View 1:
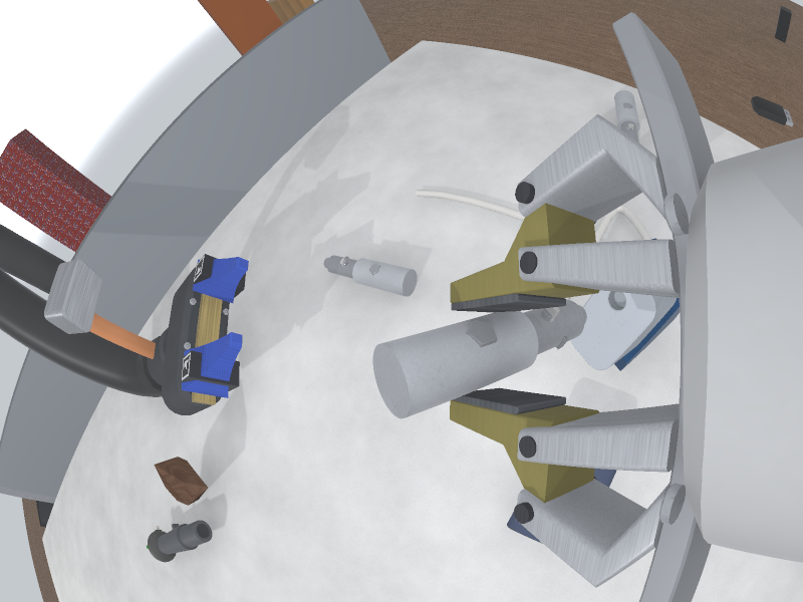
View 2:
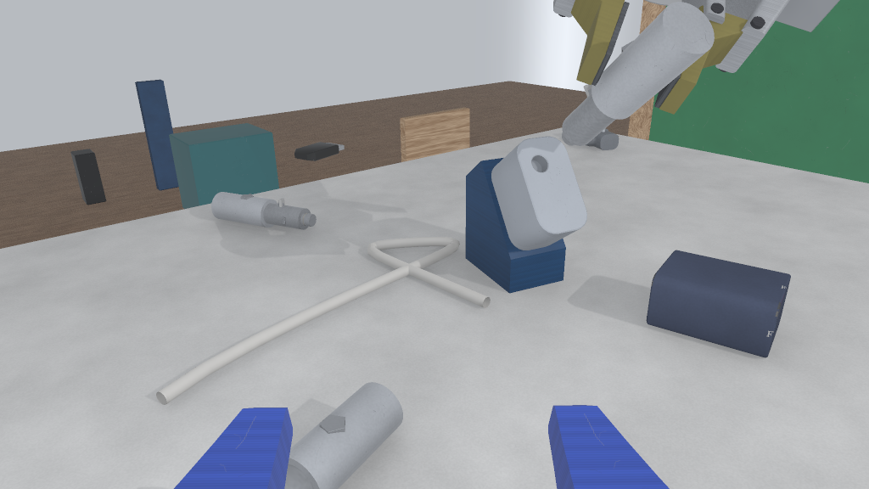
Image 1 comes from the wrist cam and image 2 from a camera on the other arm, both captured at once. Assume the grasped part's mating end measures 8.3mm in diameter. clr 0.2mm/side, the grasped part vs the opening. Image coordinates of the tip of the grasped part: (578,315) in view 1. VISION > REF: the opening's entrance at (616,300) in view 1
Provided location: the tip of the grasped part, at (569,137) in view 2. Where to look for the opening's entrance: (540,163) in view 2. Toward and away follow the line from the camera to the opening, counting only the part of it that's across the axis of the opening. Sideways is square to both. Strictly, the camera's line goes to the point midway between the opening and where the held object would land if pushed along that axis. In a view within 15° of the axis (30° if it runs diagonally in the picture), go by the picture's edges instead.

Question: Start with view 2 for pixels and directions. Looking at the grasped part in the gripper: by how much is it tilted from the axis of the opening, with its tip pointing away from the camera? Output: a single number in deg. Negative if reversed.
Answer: 1
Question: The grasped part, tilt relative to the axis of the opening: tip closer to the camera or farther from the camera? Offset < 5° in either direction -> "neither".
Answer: neither
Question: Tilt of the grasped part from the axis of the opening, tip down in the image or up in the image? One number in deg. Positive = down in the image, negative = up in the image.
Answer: 2
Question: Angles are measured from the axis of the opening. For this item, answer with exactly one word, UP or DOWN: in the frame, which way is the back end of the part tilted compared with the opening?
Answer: UP
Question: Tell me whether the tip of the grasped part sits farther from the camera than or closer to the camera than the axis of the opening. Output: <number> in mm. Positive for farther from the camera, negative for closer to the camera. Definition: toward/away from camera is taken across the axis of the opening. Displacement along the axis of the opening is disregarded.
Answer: -1
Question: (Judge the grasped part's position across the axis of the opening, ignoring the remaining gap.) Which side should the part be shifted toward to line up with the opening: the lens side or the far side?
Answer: the far side
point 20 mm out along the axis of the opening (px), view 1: (593,312)
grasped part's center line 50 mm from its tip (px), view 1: (474,353)
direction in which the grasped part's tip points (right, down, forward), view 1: [0.86, -0.20, 0.46]
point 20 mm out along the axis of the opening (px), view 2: (562,145)
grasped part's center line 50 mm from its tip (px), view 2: (638,73)
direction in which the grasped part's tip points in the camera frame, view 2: [-0.28, 0.29, 0.92]
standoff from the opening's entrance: 29 mm
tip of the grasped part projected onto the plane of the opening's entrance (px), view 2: (537,163)
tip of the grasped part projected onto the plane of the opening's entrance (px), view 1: (614,297)
